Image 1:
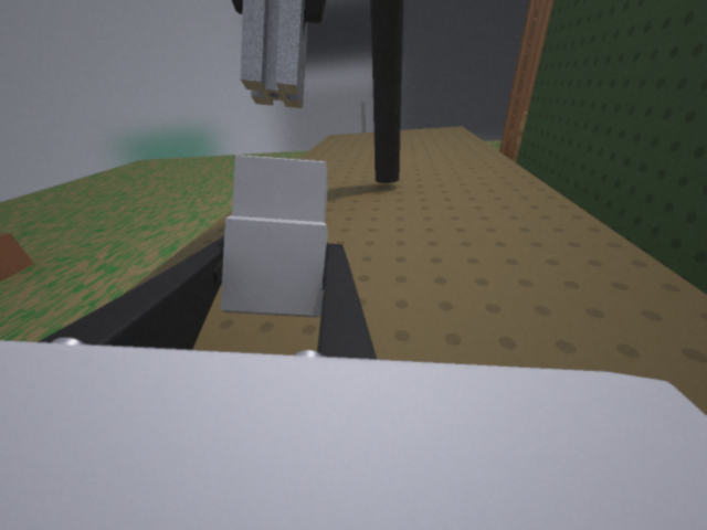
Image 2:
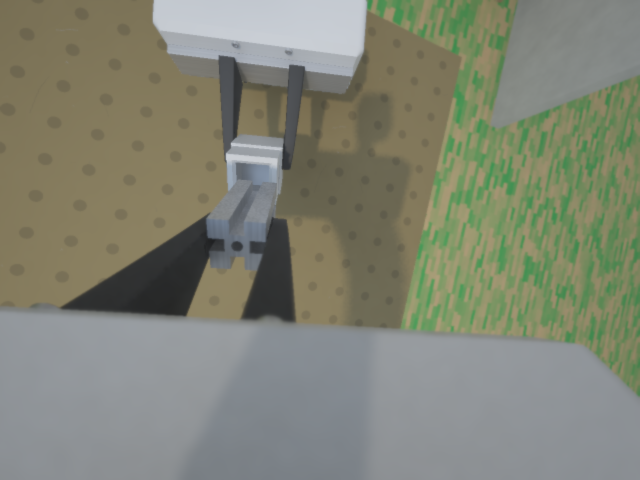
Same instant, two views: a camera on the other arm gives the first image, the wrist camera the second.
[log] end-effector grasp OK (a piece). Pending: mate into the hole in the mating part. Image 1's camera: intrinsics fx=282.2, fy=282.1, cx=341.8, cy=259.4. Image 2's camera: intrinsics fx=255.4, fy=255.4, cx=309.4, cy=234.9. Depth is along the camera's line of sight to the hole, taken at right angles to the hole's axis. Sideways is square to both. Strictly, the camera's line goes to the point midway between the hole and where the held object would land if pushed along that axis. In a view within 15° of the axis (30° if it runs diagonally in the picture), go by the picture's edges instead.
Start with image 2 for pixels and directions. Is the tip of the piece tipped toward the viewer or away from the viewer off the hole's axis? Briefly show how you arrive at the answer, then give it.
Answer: If it were straight, the piece would be seen about 25° from end-on
It's seen about 21° from end-on
Its rear end leans 25 - 21 = 4° toward the viewer, so its tip points away from the viewer
So: Away
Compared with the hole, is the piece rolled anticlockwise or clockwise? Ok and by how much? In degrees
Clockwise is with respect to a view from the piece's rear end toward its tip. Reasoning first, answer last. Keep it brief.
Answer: Across its tip, its midline runs from [238, 197] to [276, 201]
Matched to the hole, that would run from [238, 197] to [276, 201]
So it's rolled about 0°
So: 0°
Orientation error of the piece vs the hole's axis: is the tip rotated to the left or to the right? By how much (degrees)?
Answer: Right, 2°
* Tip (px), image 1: [274, 95]
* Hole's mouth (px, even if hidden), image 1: [288, 170]
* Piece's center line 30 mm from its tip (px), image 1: [278, 12]
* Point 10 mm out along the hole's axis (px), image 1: [289, 145]
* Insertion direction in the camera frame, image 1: [-0.07, 1.00, 0.02]
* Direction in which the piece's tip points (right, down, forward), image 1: [-0.08, 0.99, 0.11]
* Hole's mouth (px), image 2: [252, 180]
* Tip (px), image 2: [257, 199]
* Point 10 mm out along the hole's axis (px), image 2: [249, 186]
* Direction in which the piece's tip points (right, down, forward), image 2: [-0.04, -0.45, 0.89]
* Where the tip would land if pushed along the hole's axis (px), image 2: [263, 181]
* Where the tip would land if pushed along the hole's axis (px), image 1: [270, 169]
